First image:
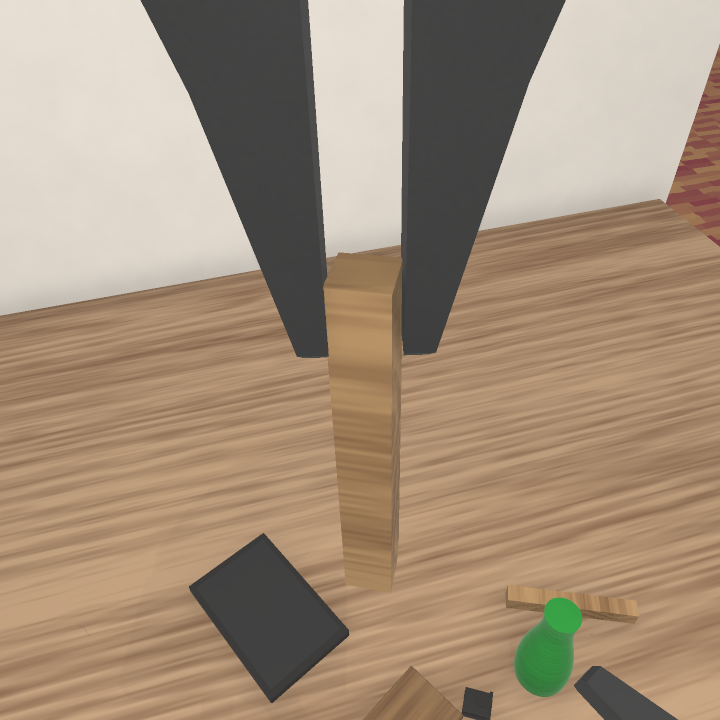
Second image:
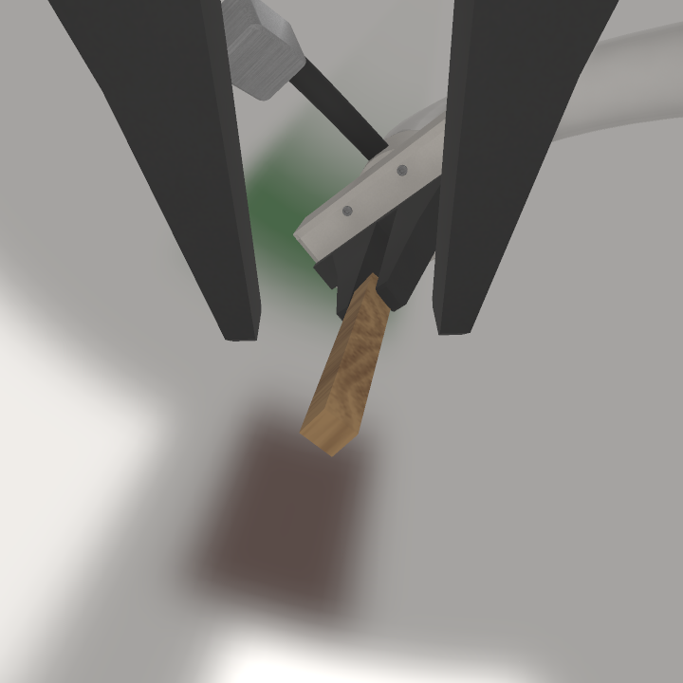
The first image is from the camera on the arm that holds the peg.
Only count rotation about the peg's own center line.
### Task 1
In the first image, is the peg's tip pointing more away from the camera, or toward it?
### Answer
Away
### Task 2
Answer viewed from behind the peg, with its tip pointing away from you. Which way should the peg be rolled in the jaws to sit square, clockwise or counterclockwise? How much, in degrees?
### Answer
13° counterclockwise
